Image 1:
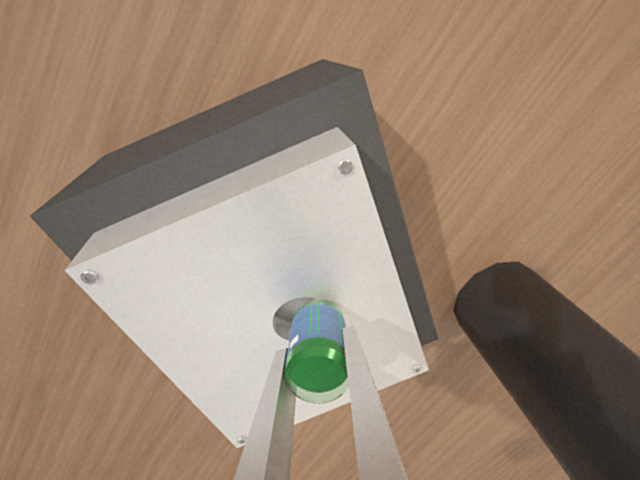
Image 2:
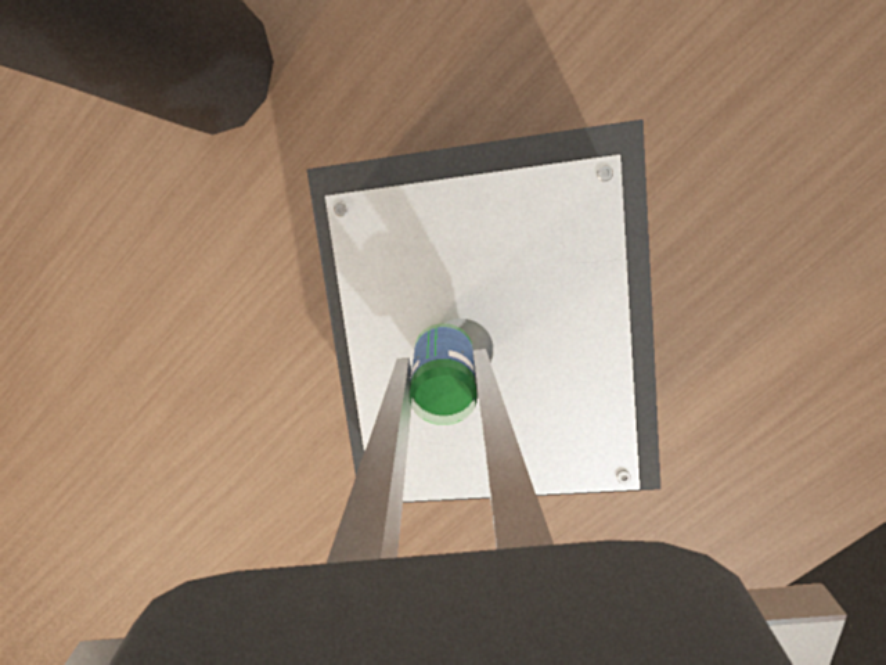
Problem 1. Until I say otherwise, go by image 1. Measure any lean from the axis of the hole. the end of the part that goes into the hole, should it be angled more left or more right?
left
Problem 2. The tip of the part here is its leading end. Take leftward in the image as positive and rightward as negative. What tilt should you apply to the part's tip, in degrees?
8°
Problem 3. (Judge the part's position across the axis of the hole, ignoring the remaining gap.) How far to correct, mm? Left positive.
7 mm
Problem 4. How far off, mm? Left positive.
-7 mm
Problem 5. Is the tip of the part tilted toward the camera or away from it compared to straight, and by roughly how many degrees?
Away from the camera, 14°
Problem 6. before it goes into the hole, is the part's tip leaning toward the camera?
no
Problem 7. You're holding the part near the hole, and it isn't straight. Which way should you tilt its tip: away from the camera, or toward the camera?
toward
